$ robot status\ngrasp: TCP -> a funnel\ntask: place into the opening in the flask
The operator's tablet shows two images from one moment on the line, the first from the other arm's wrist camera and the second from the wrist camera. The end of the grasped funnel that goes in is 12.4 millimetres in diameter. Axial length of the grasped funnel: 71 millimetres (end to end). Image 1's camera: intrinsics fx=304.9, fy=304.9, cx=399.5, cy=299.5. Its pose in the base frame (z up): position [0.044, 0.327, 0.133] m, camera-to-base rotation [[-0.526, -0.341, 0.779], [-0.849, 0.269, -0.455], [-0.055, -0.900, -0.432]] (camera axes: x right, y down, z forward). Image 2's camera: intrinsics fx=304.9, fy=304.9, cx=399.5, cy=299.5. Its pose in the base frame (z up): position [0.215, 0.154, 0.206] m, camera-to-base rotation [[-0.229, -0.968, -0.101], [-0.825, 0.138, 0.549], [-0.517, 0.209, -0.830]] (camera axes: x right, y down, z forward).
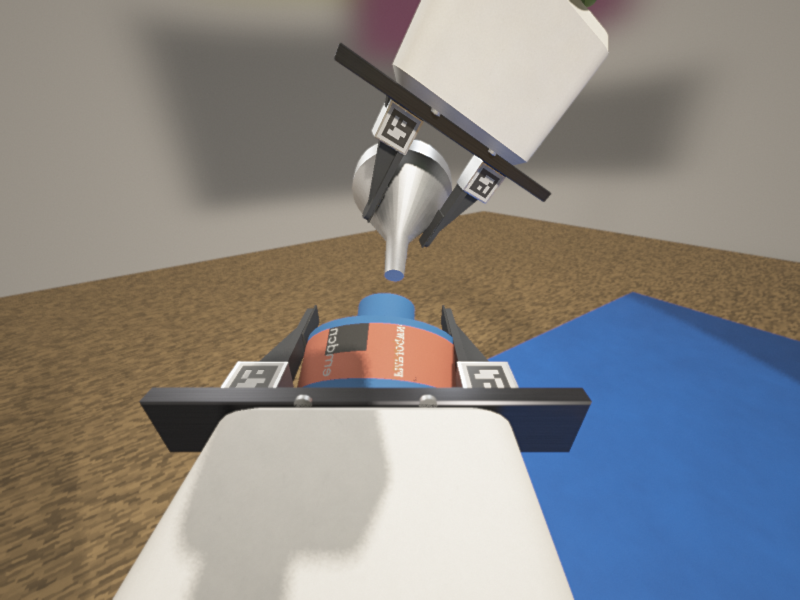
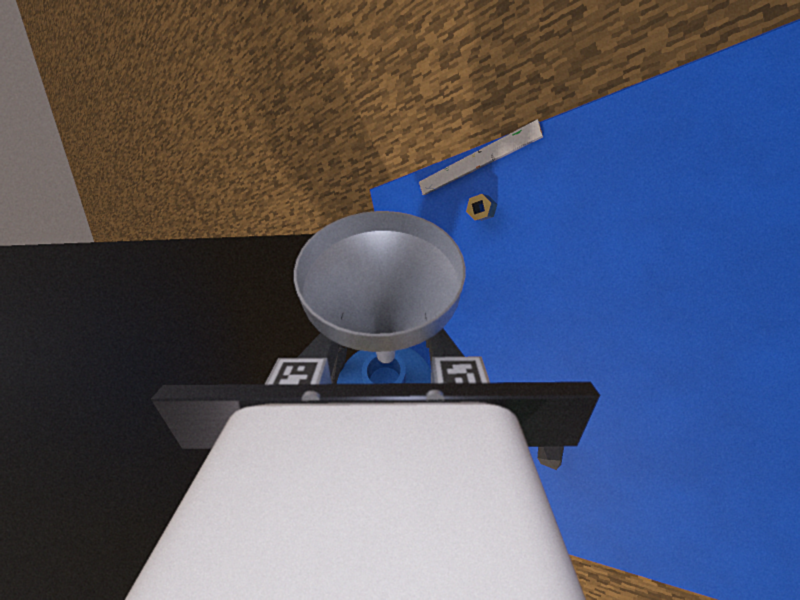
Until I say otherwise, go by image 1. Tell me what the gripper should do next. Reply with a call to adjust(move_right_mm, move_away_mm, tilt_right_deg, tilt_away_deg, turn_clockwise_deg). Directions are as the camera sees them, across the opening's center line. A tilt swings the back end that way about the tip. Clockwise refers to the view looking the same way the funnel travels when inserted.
adjust(-2.5, -0.5, -2, 1, 0)
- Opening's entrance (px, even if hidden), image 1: (386, 308)
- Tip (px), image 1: (394, 275)
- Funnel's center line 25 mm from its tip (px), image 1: (397, 239)
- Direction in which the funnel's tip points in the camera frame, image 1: [-0.07, 0.84, -0.53]
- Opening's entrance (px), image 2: (383, 369)
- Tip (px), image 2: (386, 354)
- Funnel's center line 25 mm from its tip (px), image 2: (384, 330)
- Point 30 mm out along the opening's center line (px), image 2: (380, 344)
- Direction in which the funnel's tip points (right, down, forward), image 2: [-0.01, 0.61, 0.79]
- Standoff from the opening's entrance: 20.3 mm
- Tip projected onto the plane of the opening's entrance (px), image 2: (387, 371)
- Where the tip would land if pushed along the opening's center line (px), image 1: (392, 309)
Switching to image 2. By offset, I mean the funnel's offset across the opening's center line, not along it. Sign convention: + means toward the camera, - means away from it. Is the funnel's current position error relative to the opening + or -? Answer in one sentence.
The error is +.
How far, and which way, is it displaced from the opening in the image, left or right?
2.3 mm right
